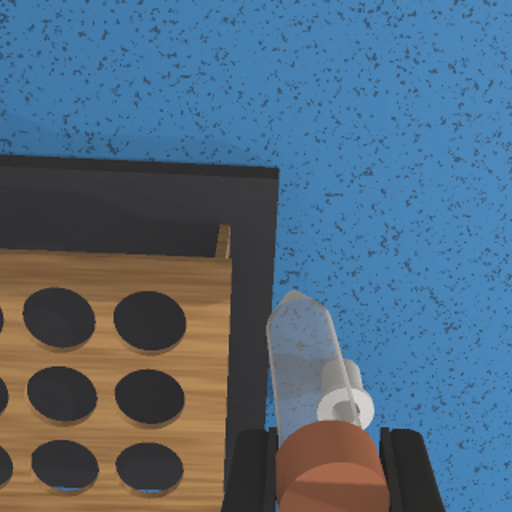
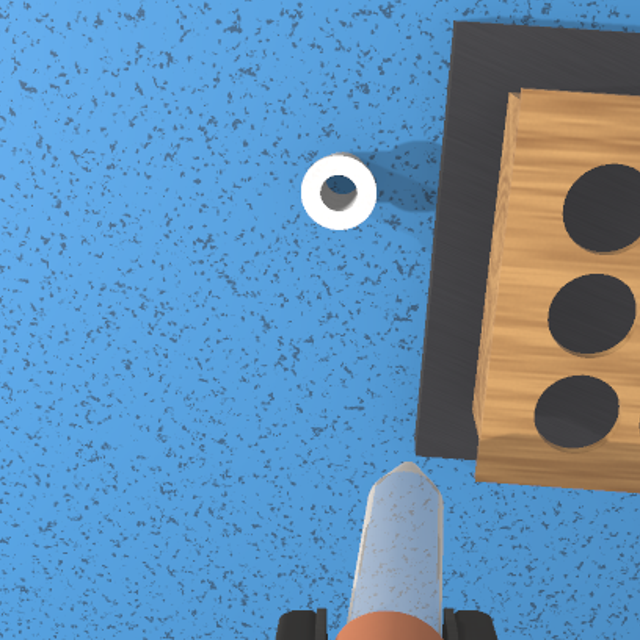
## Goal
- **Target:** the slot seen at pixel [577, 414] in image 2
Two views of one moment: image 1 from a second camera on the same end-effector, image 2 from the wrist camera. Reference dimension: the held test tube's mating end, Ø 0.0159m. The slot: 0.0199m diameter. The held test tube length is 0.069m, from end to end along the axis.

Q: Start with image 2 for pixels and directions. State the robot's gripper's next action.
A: Tilt the held test tube's tail end 4 degrees right, pivoting on its tip. Shift the held test tube 40.0 mm right. Then guide it straight in.

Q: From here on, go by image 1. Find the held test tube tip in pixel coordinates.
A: [293, 297]

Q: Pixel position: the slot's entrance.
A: [149, 323]

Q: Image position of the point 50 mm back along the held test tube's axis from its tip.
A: [319, 431]

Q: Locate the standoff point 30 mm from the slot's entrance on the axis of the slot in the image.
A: [127, 396]

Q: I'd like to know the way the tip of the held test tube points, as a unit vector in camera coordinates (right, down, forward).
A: [-0.11, -0.29, 0.95]

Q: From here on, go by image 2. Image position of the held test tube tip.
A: [408, 469]

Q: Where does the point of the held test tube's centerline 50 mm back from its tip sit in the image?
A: [394, 623]

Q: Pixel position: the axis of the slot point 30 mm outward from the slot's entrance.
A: [612, 487]

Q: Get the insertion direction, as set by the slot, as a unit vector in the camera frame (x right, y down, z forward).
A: [0.03, -0.30, 0.95]

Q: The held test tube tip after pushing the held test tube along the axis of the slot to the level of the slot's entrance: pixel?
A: [407, 454]

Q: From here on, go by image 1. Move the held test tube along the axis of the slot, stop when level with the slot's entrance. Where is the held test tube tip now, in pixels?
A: [292, 284]
